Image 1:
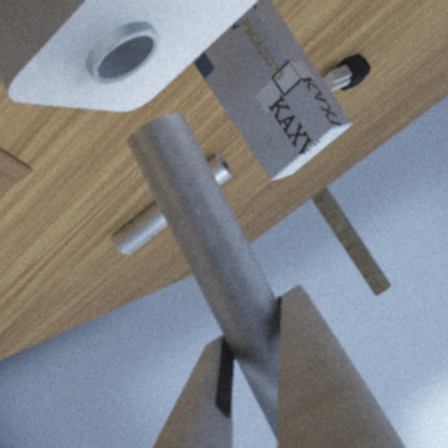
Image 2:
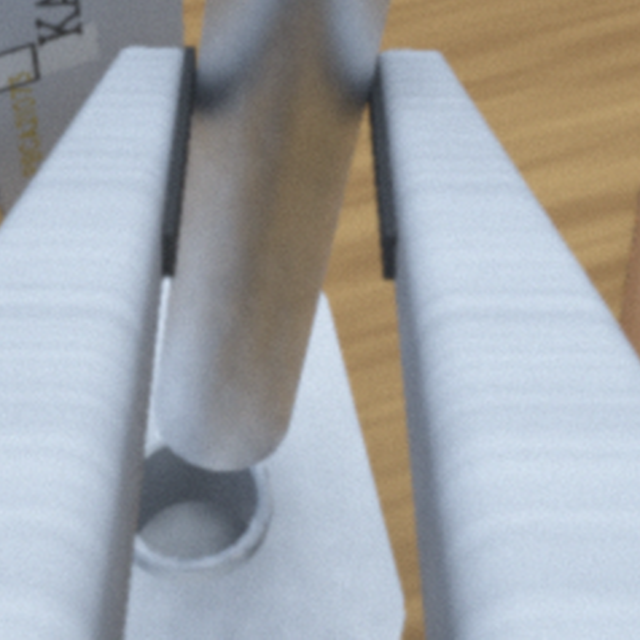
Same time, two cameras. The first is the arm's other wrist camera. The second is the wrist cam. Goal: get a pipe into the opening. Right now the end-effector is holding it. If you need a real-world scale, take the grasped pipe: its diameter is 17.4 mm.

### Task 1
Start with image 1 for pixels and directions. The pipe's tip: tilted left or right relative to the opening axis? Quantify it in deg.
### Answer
6 deg right

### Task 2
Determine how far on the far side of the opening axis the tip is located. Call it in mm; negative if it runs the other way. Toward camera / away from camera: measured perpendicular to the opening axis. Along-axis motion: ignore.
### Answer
2.2

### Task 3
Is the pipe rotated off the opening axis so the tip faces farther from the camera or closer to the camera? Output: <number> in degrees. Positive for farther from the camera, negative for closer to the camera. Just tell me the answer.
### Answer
-1

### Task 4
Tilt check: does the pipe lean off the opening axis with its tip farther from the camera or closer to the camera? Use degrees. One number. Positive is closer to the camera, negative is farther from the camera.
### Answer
1
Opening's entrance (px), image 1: (127,59)
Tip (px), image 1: (155,130)
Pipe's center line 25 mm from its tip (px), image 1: (197,211)
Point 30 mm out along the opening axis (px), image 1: (187,151)
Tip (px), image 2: (222,408)
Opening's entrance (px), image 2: (192,495)
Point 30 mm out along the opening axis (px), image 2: (185,371)
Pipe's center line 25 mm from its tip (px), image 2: (243,293)
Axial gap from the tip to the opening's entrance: 19.6 mm
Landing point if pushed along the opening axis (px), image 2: (225,487)
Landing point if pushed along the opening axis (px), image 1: (117,70)
